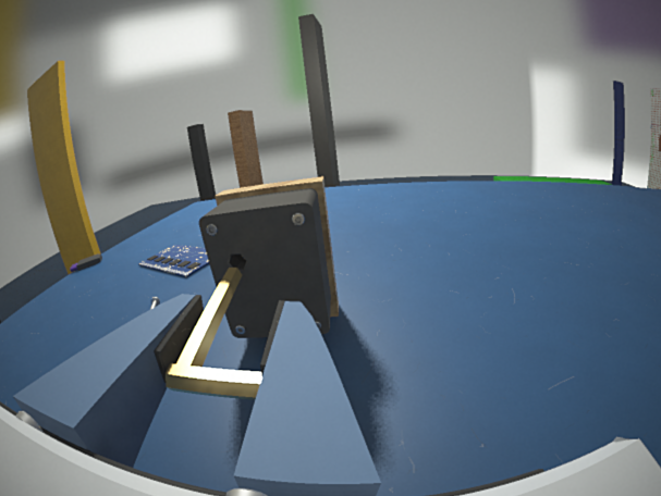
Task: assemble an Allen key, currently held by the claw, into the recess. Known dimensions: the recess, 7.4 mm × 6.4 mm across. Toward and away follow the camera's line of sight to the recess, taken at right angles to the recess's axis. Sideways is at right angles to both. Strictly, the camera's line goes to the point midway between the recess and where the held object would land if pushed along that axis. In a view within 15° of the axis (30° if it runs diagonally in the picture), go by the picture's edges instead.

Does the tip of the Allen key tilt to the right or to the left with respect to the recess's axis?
Left
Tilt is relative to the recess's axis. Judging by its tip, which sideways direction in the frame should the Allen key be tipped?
Right
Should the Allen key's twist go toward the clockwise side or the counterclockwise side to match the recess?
counterclockwise
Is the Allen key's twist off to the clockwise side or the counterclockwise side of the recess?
clockwise
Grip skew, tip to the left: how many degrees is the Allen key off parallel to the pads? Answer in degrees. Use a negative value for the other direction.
+3
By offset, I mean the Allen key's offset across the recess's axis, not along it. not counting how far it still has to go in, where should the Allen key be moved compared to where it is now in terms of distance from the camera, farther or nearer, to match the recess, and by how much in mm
nearer, 2.4 mm
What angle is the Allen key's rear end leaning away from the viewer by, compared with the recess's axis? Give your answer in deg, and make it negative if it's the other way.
-3
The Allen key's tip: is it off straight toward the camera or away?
Away, by 3°.
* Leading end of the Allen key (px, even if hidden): (234, 274)
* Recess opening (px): (237, 262)
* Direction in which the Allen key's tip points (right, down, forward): [-0.06, -0.38, 0.92]
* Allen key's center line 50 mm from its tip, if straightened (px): (178, 364)
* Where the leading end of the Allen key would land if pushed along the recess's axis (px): (237, 269)
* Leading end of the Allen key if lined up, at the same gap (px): (233, 267)
